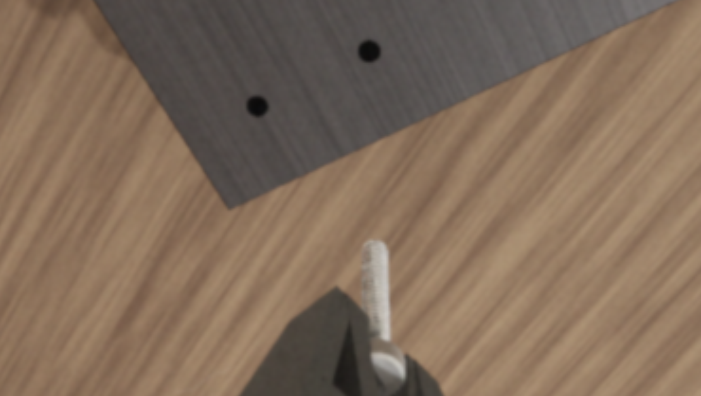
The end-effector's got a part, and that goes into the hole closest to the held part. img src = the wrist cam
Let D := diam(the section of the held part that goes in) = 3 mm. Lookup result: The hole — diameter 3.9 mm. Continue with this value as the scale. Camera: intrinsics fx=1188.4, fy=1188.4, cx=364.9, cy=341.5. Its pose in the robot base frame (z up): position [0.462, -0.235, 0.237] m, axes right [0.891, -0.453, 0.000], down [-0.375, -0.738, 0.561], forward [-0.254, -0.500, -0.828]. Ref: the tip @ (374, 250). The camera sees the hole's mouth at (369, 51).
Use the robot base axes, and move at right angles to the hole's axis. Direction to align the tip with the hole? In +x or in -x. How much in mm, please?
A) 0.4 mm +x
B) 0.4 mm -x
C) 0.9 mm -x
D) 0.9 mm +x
C
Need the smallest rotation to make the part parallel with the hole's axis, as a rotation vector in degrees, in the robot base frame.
[0, 0, 0]
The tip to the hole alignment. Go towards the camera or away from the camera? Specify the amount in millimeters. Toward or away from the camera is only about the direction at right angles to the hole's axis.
1.1 mm away
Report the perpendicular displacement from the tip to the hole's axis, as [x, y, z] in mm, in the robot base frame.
[-0.9, -0.8, 0.0]
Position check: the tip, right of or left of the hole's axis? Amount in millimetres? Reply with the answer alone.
0.4 mm right
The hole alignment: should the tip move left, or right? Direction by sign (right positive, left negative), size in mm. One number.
-0.4
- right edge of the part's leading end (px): (386, 250)
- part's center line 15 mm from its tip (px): (375, 320)
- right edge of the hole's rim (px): (381, 51)
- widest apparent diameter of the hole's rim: 24 px
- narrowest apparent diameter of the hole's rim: 23 px
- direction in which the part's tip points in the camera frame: [0.00, -0.56, 0.83]
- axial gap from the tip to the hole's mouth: 67.5 mm
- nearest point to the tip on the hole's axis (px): (370, 258)
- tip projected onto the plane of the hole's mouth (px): (371, 45)
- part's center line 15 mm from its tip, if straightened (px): (375, 320)
